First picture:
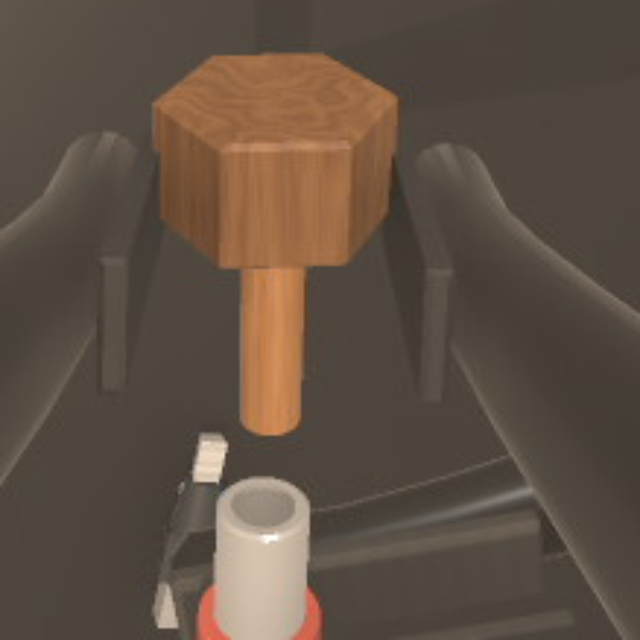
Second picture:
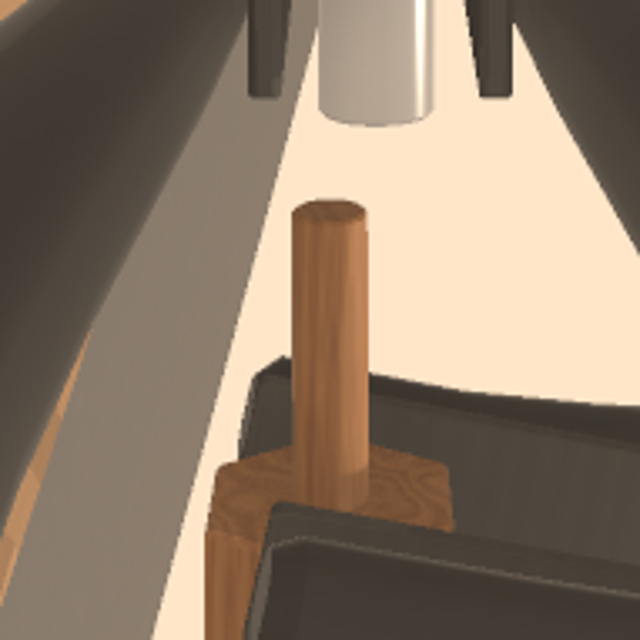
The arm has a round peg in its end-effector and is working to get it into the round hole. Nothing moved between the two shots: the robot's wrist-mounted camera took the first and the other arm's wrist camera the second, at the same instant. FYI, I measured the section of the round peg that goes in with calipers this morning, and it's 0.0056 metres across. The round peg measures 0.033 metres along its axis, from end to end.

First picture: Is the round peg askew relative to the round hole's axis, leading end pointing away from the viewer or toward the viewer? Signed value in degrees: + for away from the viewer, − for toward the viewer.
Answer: +1

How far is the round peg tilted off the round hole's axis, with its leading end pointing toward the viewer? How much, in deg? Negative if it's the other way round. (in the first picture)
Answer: -1

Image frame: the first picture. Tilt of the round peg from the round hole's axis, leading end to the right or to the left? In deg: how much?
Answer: Right, 1 deg

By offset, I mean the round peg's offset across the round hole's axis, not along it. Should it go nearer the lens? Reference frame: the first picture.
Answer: Yes

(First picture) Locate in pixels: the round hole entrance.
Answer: (263, 505)

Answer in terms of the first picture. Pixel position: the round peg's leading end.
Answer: (269, 418)

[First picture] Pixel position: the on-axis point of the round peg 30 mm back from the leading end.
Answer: (275, 123)

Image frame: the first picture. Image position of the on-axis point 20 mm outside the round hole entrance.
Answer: (271, 317)

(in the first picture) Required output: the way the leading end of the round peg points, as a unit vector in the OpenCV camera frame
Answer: [-0.02, 0.93, 0.38]

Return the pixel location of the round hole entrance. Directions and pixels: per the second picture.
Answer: (376, 113)

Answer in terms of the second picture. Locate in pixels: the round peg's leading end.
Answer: (329, 210)

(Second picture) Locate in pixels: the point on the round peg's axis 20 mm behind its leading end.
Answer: (330, 478)

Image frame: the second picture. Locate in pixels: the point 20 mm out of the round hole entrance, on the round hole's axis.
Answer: (375, 382)

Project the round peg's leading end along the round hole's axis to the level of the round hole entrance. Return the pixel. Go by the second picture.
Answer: (329, 115)

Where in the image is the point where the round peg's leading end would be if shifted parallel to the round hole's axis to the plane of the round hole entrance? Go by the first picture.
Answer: (267, 480)
